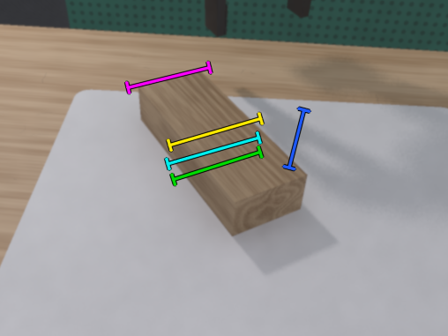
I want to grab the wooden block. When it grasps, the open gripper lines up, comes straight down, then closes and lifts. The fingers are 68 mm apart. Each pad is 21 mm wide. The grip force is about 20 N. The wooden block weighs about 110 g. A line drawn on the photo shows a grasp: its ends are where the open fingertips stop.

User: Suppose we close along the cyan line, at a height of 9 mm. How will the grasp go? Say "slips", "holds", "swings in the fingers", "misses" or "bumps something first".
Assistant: holds
